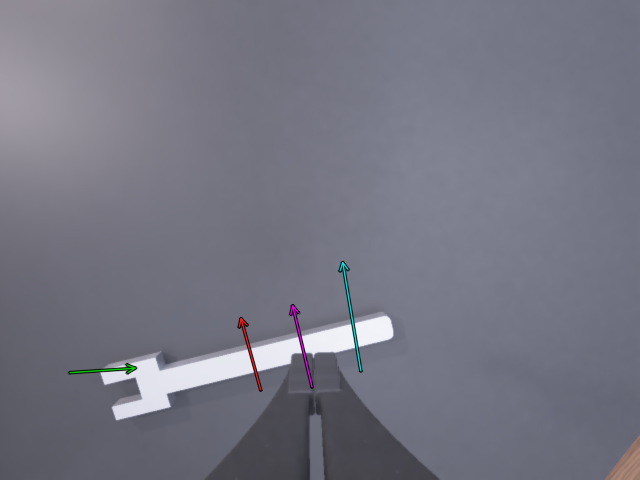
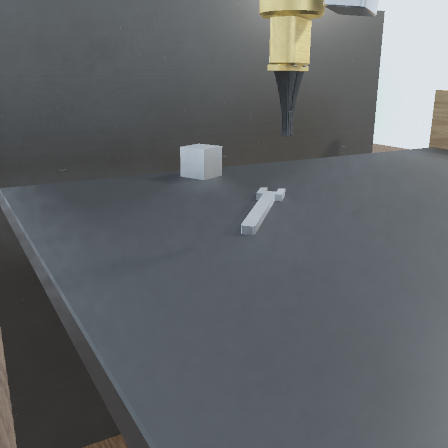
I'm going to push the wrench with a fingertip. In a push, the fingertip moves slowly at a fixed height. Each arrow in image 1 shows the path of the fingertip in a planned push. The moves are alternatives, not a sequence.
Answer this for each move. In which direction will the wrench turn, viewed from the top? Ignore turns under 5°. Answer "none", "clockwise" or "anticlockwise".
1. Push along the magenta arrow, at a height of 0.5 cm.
anticlockwise
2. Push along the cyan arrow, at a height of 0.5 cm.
anticlockwise
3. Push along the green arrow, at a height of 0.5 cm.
none
